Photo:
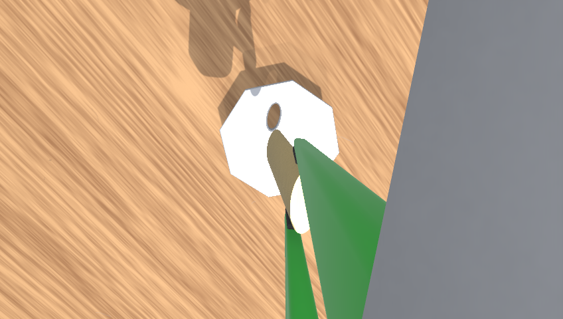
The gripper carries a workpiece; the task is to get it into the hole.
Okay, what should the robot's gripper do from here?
Swing the workpiece's back end 5.4° to the left and 4.3° toward the bottom of the picture, pivoting on its tip. Turn it 5.1° clockwise, as seen from its back end. Then guide it straight in.
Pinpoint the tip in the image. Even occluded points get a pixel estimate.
[275, 148]
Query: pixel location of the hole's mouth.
[273, 117]
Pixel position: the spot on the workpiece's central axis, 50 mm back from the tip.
[289, 173]
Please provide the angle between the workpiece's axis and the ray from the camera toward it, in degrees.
12.9°
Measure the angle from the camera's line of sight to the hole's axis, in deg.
10.8°
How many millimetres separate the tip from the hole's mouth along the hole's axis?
Can't tell exactly when looking along the axis: about 73 to 102 mm. A side view would settle it.
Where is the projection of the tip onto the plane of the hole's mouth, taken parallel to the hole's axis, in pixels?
[273, 117]
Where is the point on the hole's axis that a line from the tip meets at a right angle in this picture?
[275, 148]
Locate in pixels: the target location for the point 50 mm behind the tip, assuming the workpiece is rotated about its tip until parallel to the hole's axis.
[277, 183]
